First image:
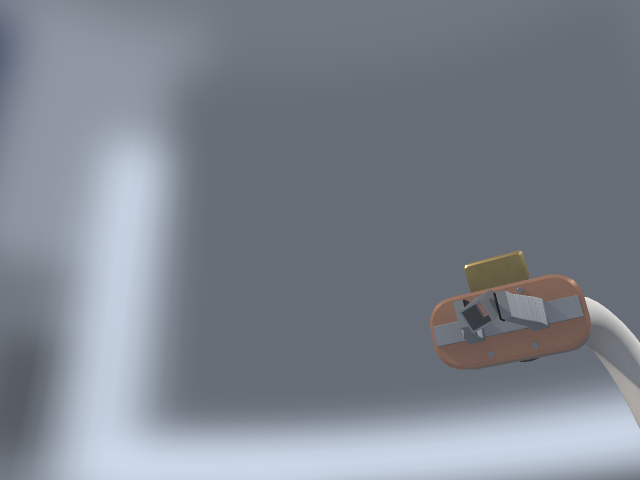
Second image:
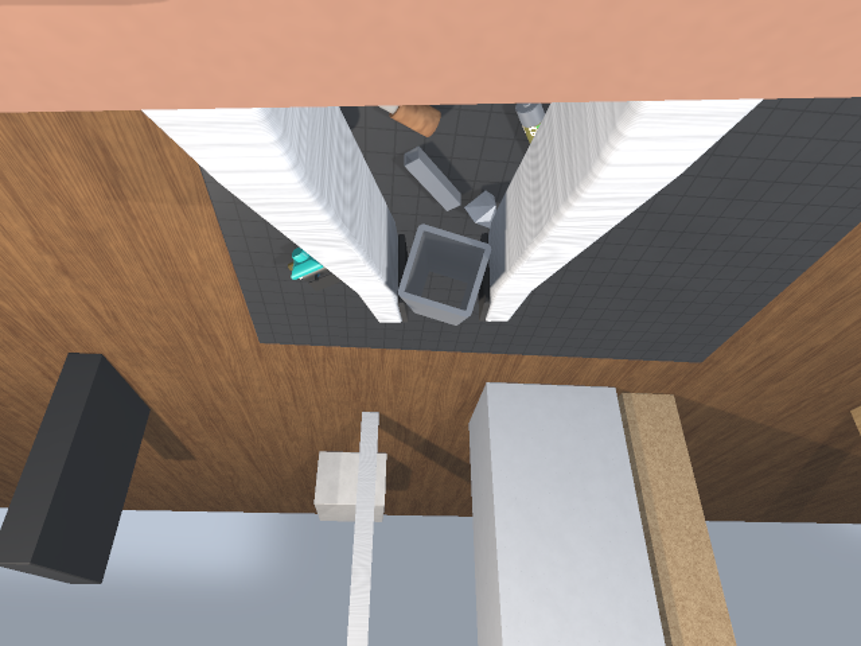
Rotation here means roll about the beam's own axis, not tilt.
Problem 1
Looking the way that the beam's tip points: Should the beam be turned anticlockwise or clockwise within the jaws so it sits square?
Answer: Anticlockwise
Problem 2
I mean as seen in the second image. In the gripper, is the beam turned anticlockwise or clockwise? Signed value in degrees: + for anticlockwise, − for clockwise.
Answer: -18
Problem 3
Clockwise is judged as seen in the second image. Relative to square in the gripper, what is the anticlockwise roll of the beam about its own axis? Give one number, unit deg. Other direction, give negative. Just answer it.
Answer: -18
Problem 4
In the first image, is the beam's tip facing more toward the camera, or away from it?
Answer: Toward
